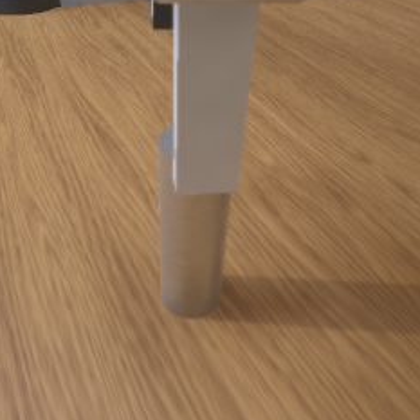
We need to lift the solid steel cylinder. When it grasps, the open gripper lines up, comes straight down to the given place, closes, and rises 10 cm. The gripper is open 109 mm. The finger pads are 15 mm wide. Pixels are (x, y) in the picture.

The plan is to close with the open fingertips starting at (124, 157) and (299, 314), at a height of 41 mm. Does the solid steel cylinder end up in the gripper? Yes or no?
Yes
